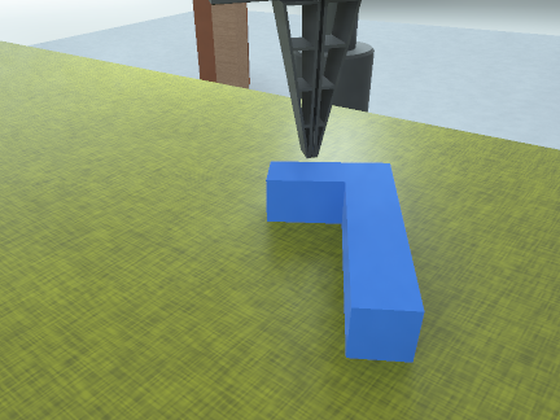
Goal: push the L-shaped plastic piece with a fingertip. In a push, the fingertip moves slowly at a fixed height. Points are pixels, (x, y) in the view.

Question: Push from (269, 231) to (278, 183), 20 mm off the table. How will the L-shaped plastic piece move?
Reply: It slides, and turns clockwise by about 10° (seen from above).
